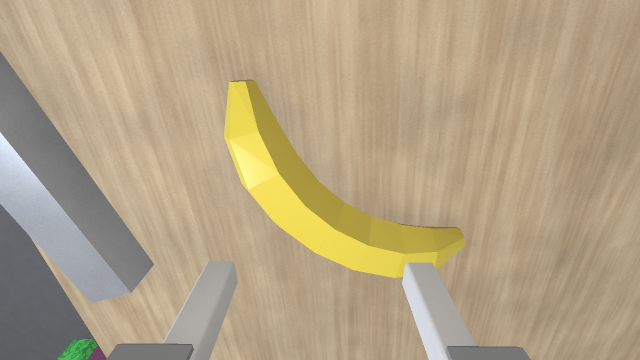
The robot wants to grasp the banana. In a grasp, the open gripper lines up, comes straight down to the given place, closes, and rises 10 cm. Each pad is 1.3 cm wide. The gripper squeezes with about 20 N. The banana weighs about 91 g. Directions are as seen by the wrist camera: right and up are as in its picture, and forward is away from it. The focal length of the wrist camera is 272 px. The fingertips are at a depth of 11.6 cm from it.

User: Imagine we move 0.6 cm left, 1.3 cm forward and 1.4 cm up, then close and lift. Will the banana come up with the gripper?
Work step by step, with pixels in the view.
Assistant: Open fingertips: [231, 234] and [381, 235]
Their height above the table: 3.4 cm
Way in: clear.
Between the pads: nothing. They close 0.4 cm short of it.
Answer: No

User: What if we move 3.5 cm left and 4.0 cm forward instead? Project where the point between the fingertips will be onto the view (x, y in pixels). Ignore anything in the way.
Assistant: [258, 249]

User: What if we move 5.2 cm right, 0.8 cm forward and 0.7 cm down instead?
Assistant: [433, 282]

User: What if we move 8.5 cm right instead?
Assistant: [519, 273]

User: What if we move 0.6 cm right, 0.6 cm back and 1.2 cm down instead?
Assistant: [335, 308]
